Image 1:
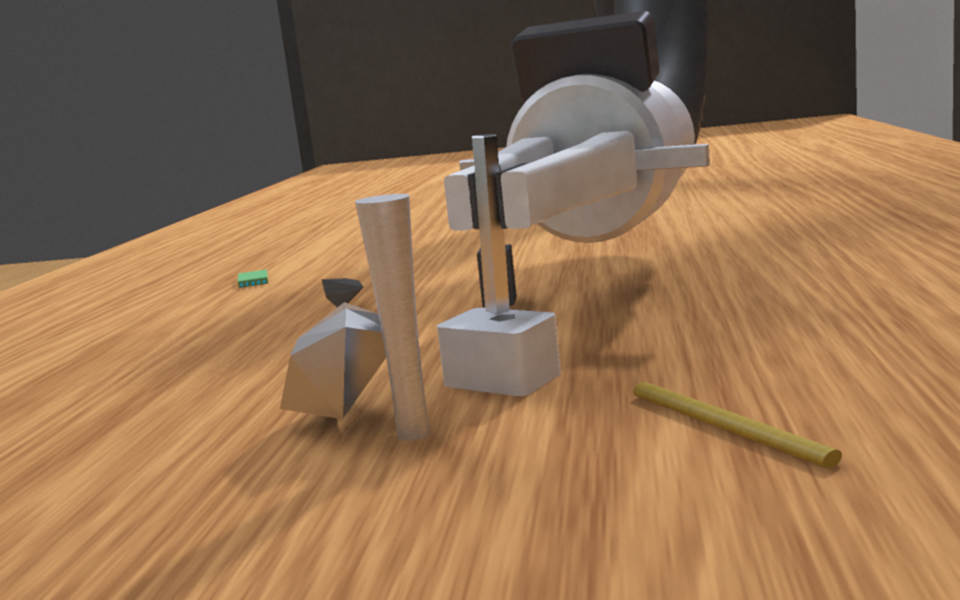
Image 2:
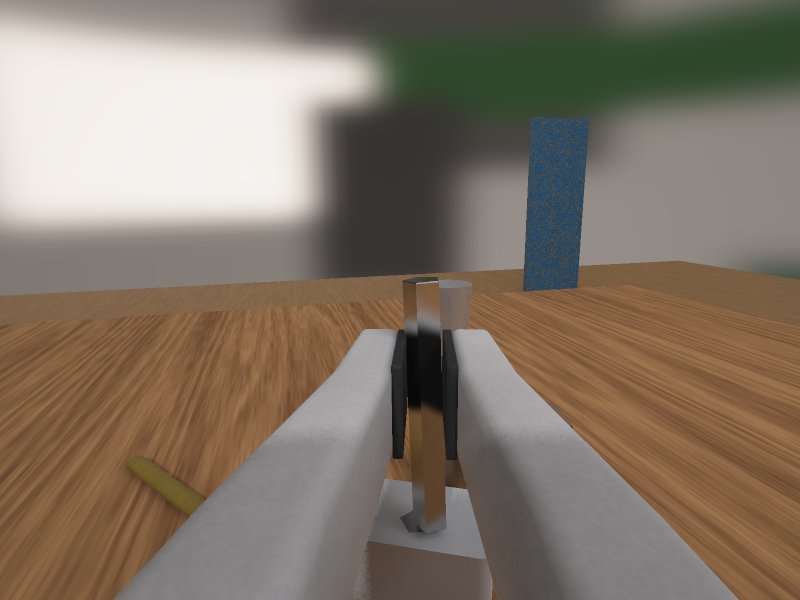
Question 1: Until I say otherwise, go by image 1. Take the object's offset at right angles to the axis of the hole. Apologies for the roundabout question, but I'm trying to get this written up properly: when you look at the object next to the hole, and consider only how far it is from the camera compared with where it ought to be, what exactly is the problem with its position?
It's too far from the camera

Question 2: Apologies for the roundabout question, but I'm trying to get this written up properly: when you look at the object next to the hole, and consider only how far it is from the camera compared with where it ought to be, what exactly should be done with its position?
Move it closer to the camera

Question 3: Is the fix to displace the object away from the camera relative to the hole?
No

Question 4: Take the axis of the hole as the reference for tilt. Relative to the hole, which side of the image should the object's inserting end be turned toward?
Right

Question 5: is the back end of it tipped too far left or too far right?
right

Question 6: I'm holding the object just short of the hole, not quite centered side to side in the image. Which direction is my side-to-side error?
Leftward.

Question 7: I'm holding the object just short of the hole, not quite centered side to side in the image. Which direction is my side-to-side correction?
Rightward.
